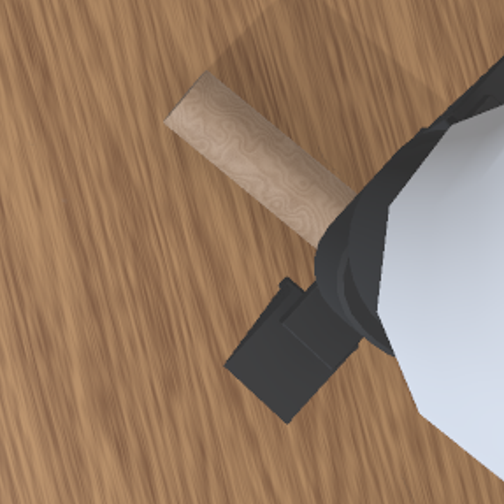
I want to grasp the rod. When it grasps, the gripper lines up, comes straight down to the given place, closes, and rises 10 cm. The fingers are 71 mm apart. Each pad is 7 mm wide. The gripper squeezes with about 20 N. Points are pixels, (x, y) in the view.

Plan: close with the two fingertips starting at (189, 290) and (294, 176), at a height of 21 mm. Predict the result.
A finger hits the rod on the way in.
